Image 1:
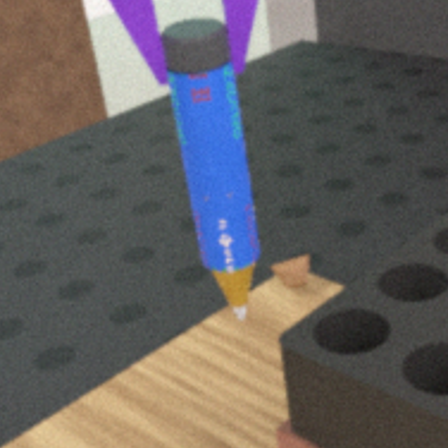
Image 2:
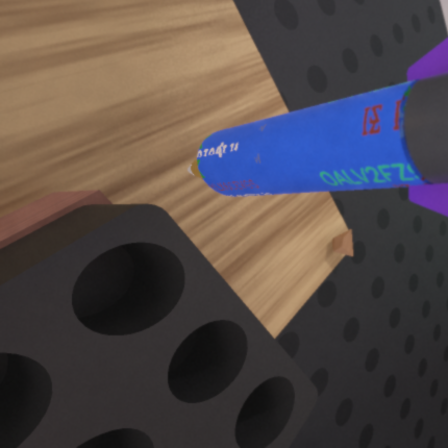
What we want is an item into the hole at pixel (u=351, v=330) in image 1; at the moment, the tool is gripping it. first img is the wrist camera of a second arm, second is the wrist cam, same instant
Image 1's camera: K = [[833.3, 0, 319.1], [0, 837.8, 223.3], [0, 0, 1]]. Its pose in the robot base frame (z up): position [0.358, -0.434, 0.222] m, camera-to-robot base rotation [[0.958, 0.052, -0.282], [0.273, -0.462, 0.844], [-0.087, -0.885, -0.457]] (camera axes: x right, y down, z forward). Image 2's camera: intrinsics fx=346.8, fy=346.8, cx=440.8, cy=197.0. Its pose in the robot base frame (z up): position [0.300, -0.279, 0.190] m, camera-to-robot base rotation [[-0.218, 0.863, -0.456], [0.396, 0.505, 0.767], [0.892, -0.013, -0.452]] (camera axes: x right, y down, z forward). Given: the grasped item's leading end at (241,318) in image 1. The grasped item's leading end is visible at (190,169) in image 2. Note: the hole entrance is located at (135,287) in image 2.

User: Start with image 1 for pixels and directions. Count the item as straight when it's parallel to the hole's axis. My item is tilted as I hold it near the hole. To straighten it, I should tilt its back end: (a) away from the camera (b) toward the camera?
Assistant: a
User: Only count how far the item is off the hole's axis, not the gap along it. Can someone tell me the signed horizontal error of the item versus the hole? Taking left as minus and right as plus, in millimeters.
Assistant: -33.6 mm
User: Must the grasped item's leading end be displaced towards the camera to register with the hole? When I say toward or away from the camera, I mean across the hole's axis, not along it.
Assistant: Yes
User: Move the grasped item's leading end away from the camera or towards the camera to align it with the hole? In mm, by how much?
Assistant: Towards, 5.6 mm
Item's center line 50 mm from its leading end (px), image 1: (218,177)
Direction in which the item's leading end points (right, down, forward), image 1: [0.08, 0.84, 0.53]
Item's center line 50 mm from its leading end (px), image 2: (300,153)
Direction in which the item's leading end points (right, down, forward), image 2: [-0.85, 0.03, 0.53]
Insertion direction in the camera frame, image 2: [-0.89, 0.01, 0.45]
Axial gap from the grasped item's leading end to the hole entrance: 6.0 mm
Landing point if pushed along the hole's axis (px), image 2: (179,170)
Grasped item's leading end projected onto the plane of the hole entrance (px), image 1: (243,334)
